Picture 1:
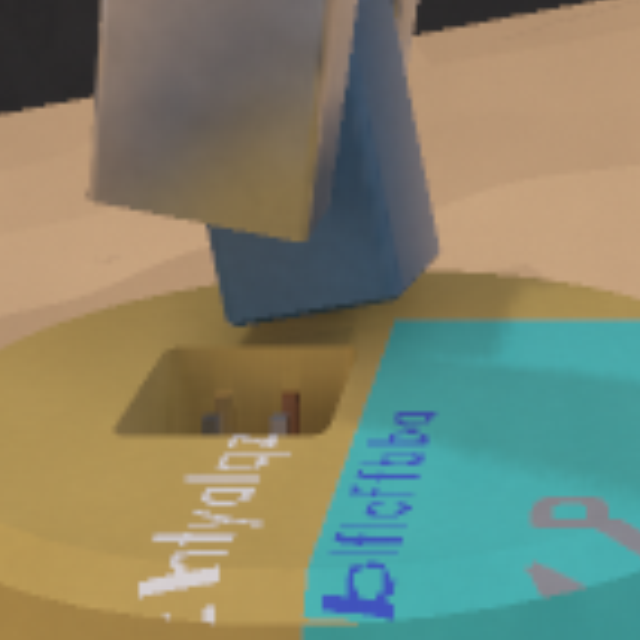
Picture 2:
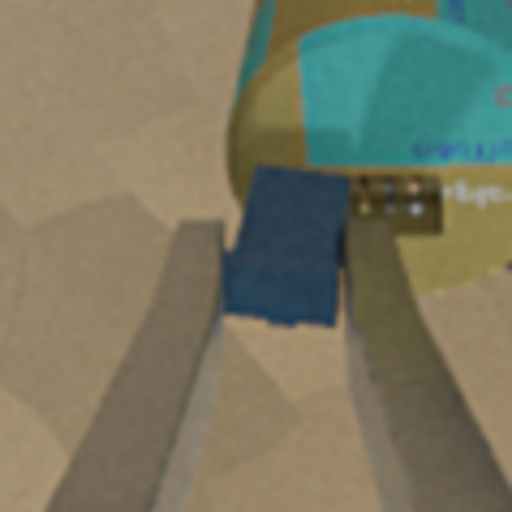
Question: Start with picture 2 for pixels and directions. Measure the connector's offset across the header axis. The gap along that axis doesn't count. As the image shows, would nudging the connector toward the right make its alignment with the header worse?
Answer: No
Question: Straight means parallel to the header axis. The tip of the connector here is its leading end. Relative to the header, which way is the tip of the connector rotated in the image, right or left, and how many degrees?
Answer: Right, 5 degrees
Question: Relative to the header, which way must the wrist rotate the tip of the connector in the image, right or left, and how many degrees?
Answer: Left, 5 degrees
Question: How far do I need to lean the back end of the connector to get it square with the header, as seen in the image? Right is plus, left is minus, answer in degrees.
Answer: 5°
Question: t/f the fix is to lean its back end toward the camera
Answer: true
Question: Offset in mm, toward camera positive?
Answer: 1.5 mm
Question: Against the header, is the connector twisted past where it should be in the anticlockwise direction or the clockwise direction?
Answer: clockwise
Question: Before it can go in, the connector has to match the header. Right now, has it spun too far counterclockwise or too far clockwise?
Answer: clockwise
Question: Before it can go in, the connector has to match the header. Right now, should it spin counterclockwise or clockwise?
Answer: counterclockwise
